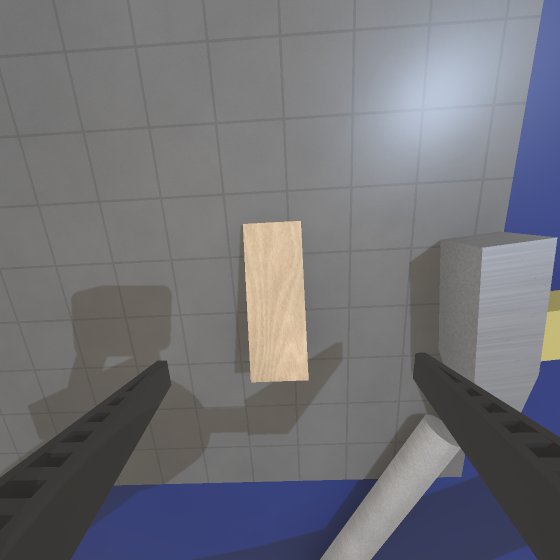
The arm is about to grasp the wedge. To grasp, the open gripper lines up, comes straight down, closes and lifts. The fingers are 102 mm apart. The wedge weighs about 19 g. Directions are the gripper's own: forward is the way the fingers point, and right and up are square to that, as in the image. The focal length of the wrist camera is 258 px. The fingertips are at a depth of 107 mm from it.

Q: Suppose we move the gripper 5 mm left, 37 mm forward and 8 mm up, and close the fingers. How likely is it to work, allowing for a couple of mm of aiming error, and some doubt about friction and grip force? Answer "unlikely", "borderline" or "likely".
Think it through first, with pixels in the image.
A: Open fingertips: (187, 318) and (373, 312)
Their height above the table: 7 mm
Way in: clear.
The fingers overlap it by 11 mm from their tips.
Width at the pads: 28 mm
Once gripped, the pads press on it head-on.
Weight: about 19 g
Center of mass: (277, 316), 0 mm horizontally from the middle of where it's gripped
The pads can hold that.
Answer: likely

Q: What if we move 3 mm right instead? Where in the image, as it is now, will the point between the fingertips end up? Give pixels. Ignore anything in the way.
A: (298, 369)

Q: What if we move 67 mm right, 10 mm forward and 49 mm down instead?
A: (426, 438)

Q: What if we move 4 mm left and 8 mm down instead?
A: (281, 385)

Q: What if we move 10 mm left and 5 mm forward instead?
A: (267, 362)

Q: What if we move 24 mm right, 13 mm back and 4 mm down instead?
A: (356, 398)

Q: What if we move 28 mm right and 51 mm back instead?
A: (422, 501)

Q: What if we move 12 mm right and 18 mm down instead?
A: (319, 404)
